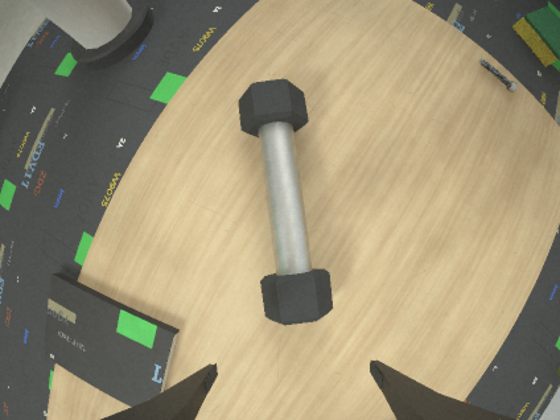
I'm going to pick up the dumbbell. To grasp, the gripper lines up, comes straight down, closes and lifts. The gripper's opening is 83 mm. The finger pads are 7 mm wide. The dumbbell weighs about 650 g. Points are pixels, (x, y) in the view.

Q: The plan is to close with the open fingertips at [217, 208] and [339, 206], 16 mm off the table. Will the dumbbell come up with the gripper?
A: Yes.
